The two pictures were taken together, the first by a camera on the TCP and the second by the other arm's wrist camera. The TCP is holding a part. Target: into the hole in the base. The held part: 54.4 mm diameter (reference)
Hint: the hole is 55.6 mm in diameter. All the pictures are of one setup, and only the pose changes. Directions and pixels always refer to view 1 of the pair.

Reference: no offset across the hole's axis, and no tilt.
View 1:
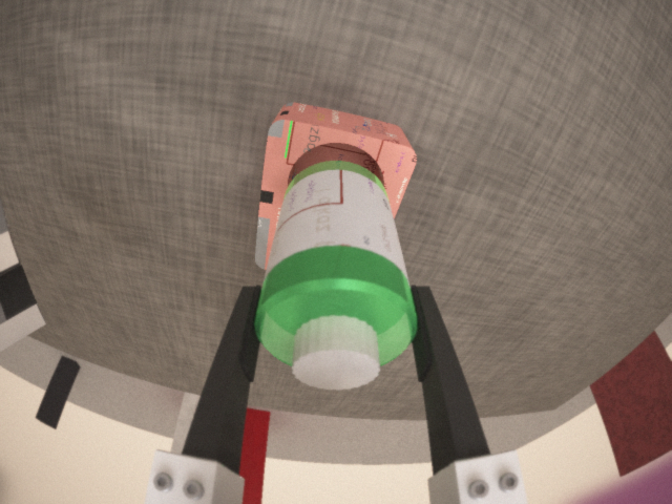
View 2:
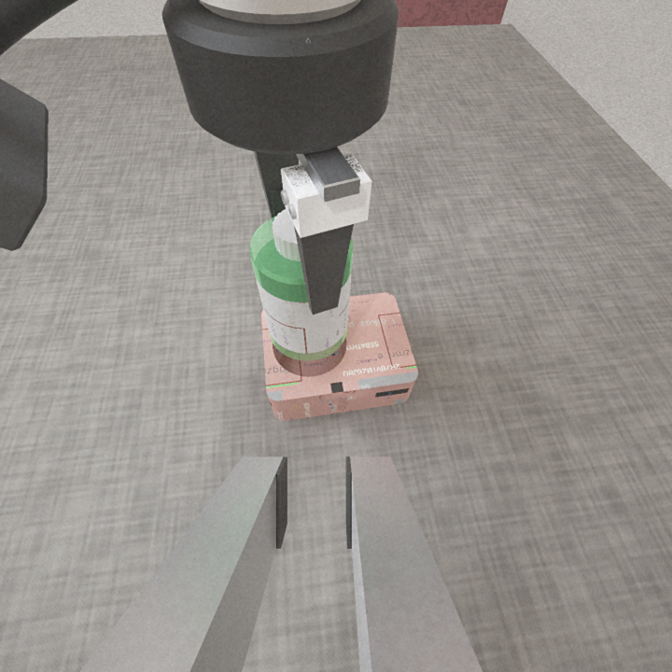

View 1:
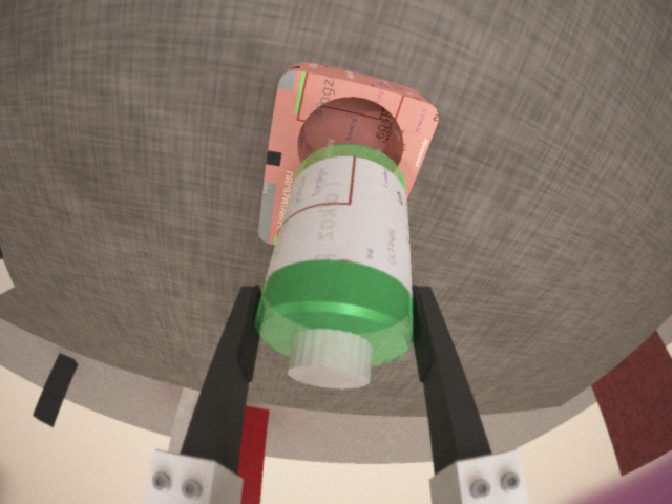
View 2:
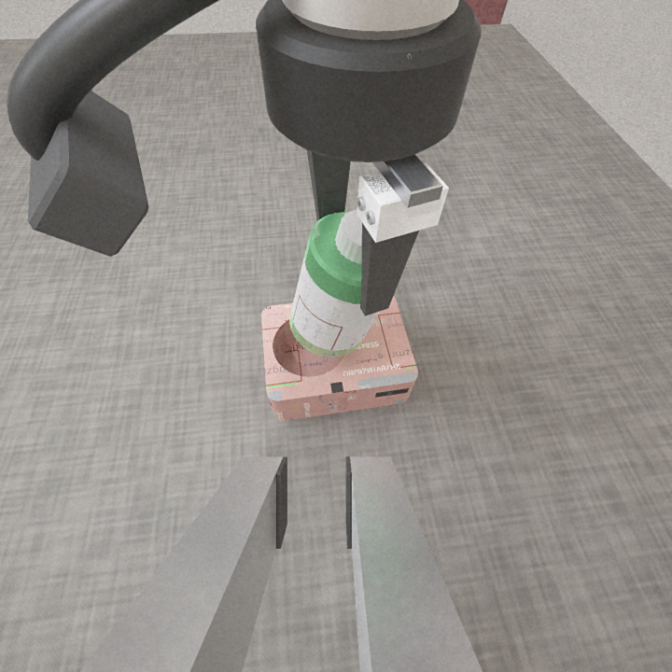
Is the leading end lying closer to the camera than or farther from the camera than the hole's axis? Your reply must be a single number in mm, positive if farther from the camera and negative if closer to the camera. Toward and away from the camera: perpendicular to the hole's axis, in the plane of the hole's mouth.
13.7
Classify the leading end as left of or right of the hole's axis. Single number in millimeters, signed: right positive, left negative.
-2.2
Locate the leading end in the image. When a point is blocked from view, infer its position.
(350,187)
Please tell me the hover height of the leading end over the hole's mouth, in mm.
18.0

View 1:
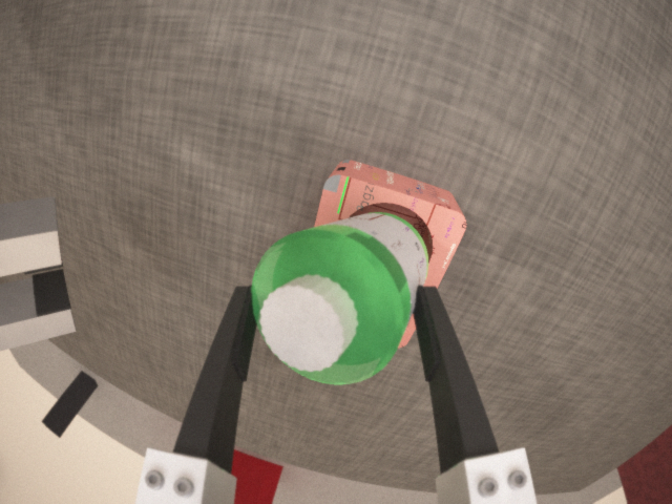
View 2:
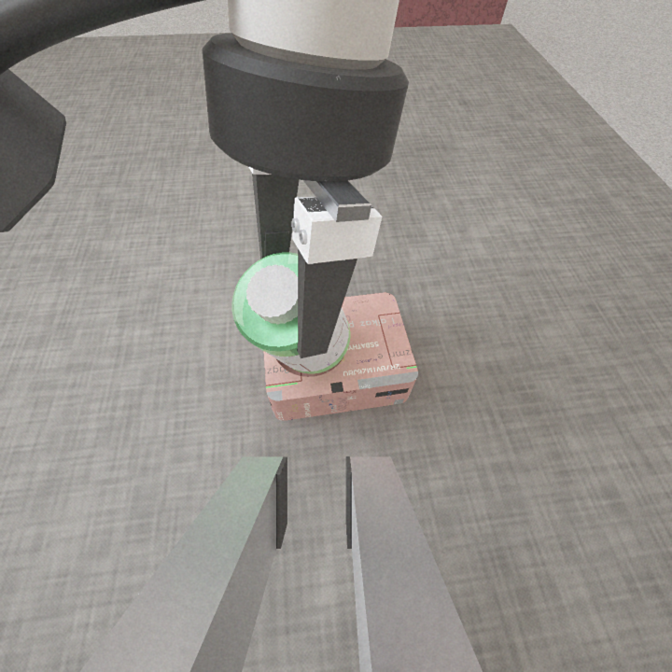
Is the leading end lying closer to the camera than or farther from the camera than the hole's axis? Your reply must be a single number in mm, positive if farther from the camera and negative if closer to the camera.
2.4
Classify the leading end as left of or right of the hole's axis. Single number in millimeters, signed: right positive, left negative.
-2.4
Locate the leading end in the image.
(379,261)
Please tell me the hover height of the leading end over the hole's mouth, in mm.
11.2

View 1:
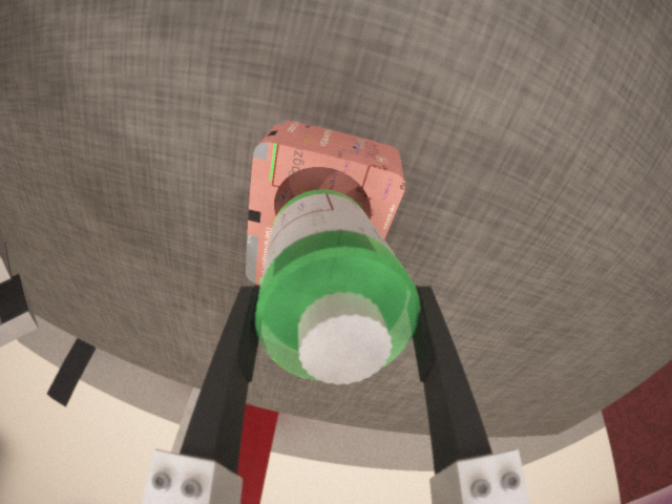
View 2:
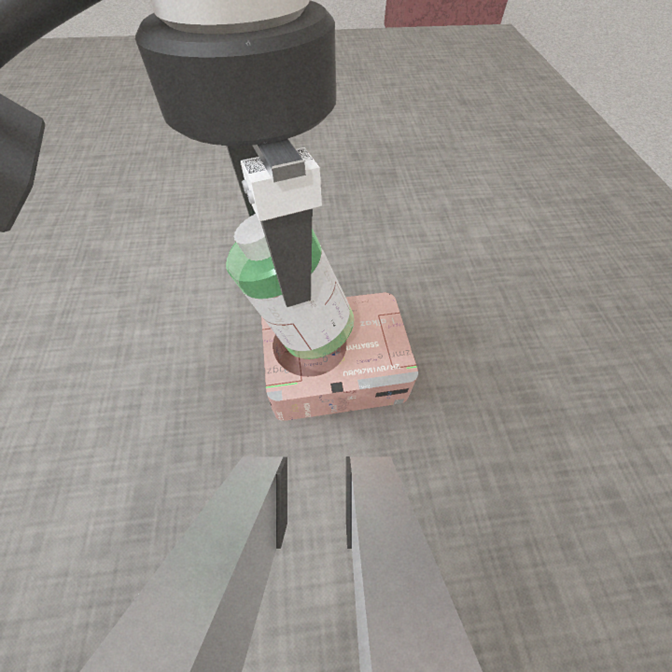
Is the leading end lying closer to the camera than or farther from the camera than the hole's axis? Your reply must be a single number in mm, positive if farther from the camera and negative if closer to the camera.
7.8
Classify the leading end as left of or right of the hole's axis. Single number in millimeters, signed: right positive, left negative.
3.1
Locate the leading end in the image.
(321,237)
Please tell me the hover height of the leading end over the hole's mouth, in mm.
13.2

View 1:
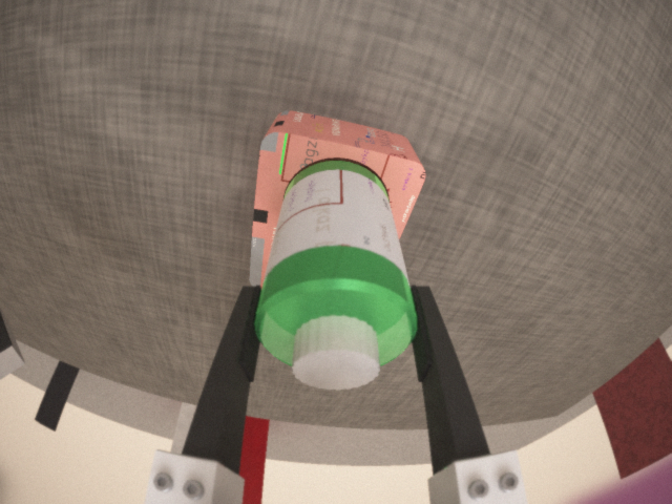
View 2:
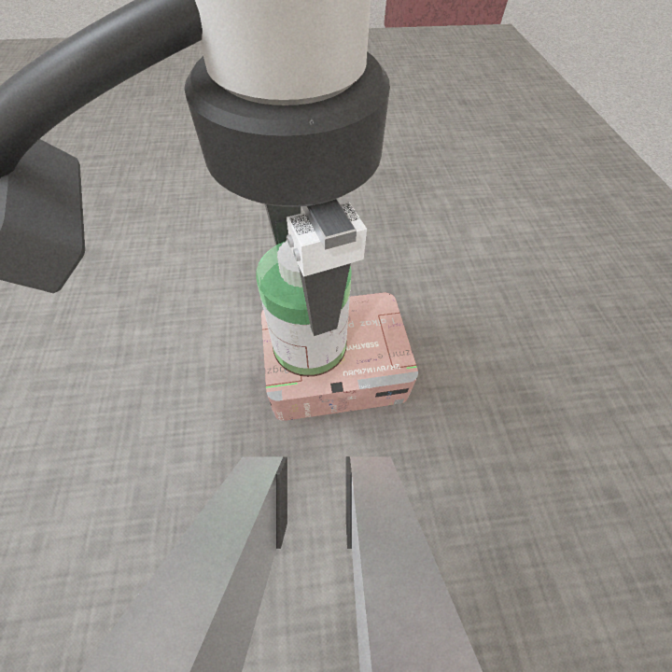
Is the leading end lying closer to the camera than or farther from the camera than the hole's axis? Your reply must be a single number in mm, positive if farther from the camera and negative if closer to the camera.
0.0
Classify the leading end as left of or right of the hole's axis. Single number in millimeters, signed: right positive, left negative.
-0.2
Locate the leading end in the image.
(335,206)
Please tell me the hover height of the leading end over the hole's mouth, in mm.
0.2

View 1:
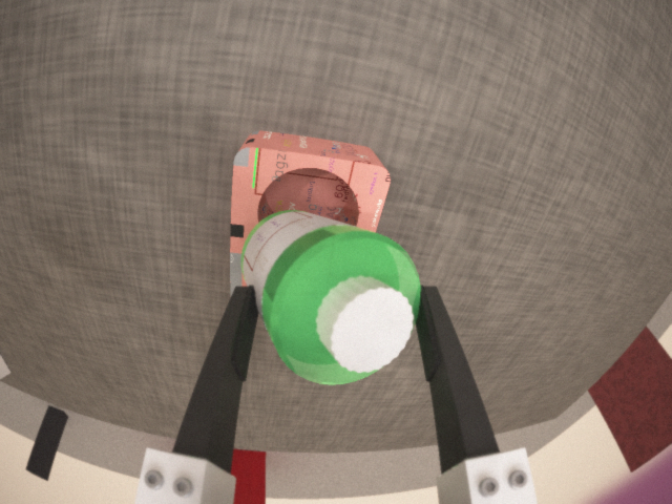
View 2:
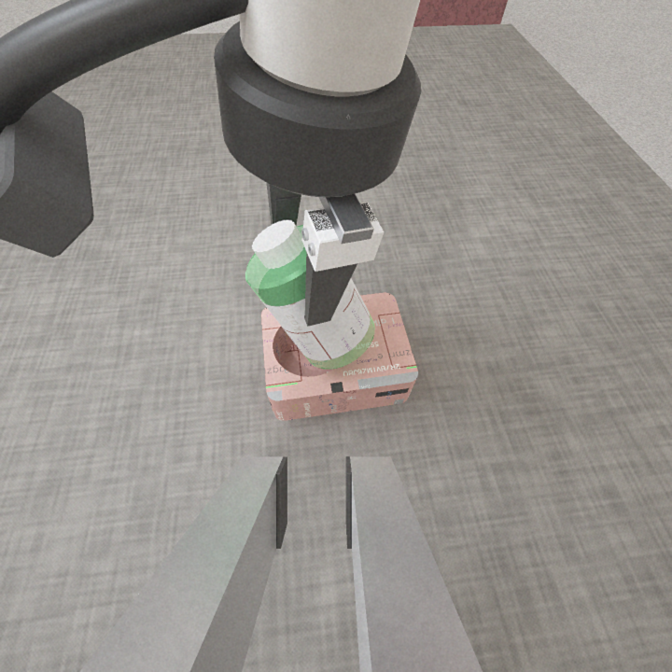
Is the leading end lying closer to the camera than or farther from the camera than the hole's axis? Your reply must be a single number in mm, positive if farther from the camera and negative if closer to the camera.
20.4
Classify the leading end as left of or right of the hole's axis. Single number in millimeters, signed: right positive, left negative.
-10.1
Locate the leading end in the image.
(290,259)
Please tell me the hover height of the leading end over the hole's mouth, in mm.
11.9
